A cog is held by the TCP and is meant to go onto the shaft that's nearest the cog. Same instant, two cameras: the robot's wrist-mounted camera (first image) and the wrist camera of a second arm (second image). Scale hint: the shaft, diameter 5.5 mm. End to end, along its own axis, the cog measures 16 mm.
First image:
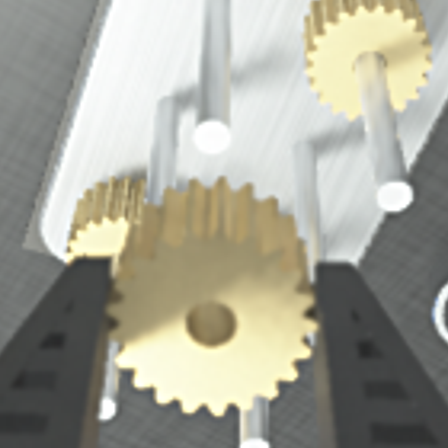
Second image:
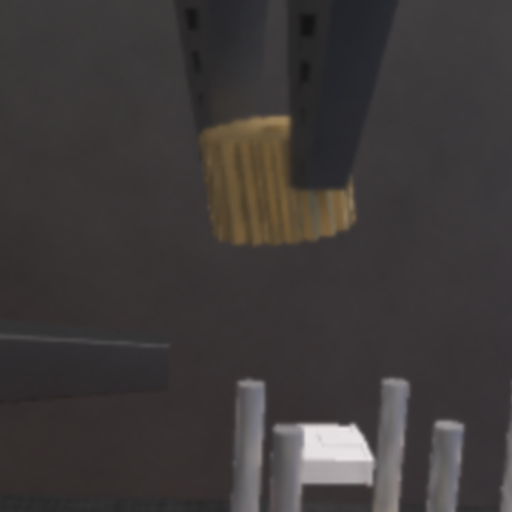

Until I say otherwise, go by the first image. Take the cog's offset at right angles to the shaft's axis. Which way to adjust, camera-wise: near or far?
Far.

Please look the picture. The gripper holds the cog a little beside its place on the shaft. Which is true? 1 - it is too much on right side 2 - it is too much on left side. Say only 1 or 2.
1

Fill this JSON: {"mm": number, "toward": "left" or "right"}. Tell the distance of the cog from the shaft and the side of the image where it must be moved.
{"mm": 1, "toward": "left"}

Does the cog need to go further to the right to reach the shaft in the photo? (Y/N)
N

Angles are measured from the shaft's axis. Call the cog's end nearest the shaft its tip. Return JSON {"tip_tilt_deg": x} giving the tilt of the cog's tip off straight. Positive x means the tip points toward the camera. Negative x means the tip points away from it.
{"tip_tilt_deg": -12}

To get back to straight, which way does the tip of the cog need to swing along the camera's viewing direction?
Toward the camera

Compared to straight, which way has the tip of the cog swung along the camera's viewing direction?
Away from the camera
